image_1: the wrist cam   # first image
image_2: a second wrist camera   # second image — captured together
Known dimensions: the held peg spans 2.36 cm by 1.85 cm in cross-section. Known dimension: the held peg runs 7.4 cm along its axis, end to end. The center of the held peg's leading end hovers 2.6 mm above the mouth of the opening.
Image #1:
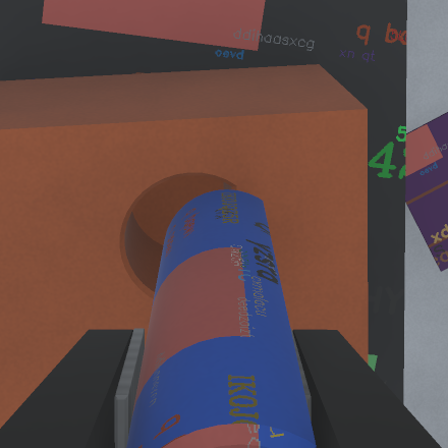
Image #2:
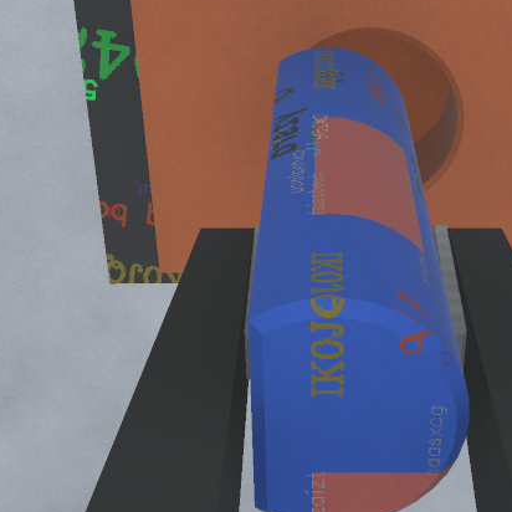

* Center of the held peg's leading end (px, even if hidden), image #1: (226, 248)
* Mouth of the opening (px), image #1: (192, 241)
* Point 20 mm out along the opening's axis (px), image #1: (197, 293)
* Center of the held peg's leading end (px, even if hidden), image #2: (326, 123)
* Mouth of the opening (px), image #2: (369, 121)
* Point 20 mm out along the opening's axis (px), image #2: (366, 163)
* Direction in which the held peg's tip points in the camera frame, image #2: [0.00, -0.44, 0.90]
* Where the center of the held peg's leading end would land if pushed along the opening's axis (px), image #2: (327, 118)
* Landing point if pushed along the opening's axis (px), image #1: (225, 242)
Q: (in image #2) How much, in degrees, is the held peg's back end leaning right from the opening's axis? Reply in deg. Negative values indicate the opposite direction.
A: 4
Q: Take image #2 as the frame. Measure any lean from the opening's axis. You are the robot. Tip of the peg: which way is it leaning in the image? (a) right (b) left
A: b
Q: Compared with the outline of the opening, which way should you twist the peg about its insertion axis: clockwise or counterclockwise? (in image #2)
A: Twist it counterclockwise.
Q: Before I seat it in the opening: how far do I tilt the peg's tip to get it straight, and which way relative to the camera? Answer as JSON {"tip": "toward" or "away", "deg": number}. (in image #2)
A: {"tip": "away", "deg": 3}
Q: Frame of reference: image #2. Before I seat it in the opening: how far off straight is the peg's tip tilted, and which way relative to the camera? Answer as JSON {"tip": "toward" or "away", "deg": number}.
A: {"tip": "toward", "deg": 3}
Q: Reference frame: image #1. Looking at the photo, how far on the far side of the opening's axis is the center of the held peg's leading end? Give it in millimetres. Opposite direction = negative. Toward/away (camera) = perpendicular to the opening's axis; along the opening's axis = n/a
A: 1.1
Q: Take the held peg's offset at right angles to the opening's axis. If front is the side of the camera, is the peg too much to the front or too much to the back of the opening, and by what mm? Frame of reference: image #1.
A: Too much to the back, 1.1 mm.
